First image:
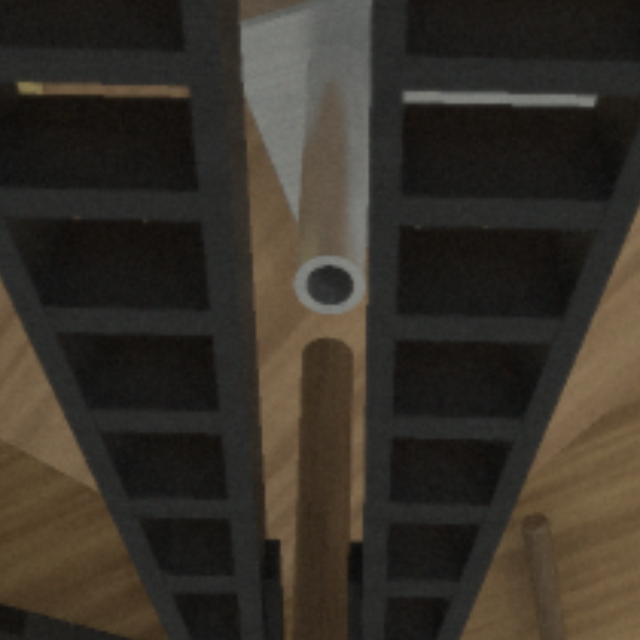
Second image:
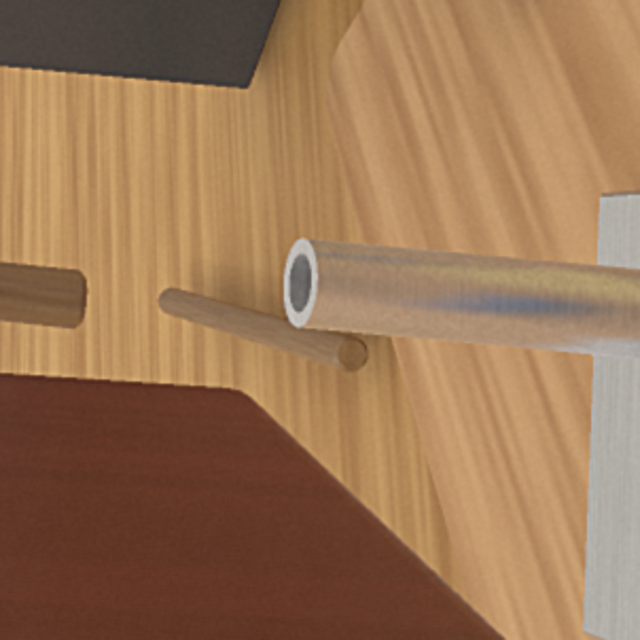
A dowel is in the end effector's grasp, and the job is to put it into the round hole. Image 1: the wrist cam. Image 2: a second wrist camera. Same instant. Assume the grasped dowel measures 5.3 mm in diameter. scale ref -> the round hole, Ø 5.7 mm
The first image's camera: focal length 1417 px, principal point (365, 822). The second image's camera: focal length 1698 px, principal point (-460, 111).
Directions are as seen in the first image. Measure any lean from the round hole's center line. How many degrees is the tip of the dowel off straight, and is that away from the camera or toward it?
5°, toward the camera
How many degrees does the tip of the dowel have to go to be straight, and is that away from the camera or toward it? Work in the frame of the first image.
5°, away from the camera
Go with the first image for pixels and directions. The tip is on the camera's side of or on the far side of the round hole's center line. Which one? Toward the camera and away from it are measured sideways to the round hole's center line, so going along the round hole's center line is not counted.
Camera's side
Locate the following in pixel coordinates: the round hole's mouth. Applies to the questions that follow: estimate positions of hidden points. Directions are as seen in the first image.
(329, 285)
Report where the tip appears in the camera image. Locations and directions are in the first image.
(327, 352)
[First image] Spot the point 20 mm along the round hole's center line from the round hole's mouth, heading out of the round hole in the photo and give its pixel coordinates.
(324, 409)
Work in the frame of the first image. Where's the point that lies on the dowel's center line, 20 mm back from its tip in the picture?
(323, 509)
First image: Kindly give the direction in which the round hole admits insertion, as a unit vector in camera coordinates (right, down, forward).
[0.02, -0.87, 0.50]
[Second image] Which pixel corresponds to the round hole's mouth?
(300, 282)
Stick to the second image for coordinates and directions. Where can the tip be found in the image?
(82, 300)
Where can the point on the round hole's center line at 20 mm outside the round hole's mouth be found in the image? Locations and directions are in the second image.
(84, 263)
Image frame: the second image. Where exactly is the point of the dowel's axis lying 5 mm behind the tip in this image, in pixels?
(25, 294)
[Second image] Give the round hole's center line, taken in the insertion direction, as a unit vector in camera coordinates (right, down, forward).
[0.99, 0.09, -0.07]
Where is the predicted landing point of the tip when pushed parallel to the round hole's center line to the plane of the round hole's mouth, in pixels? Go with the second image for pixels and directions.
(337, 323)
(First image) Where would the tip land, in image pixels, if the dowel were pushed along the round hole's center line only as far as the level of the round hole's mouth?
(333, 211)
